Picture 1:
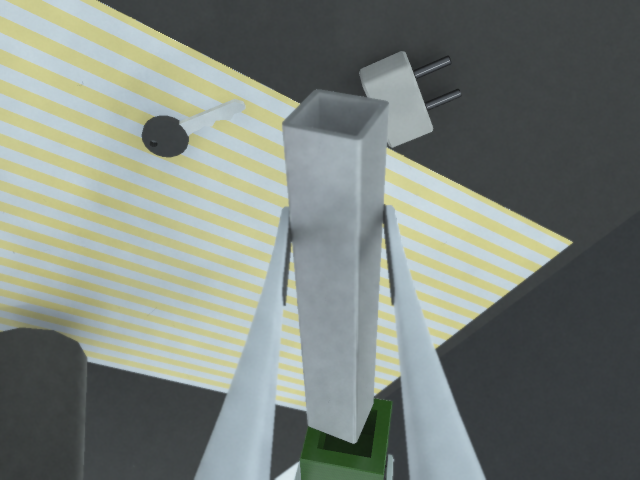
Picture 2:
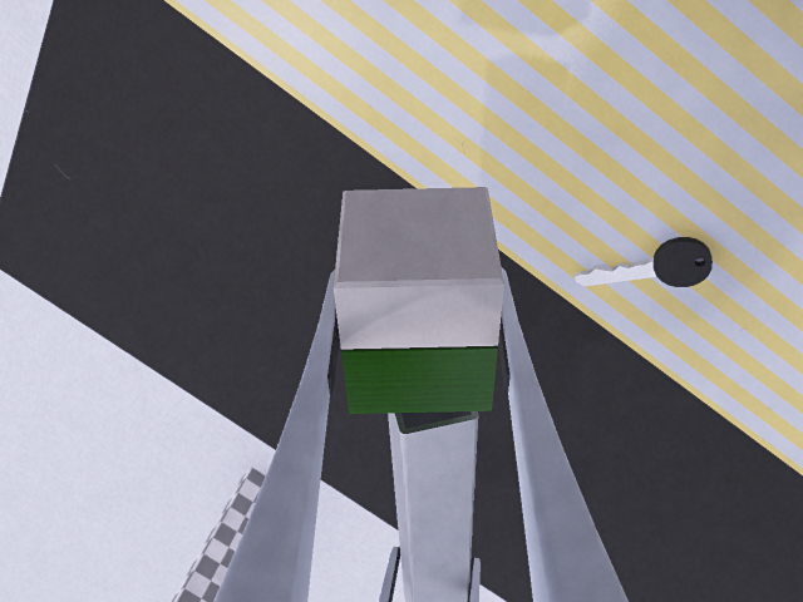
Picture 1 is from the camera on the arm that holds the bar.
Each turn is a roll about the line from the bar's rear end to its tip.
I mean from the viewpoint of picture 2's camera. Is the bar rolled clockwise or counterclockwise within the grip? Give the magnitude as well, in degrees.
counterclockwise, 23°
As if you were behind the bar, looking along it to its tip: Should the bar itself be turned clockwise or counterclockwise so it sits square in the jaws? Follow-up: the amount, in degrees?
counterclockwise, 23°
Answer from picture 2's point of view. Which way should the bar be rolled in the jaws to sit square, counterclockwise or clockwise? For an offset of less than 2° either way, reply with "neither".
clockwise
